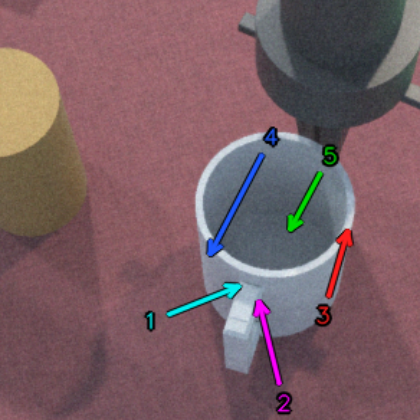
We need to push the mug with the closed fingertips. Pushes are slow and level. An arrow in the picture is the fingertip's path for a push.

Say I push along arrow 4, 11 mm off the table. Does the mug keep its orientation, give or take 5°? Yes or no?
No
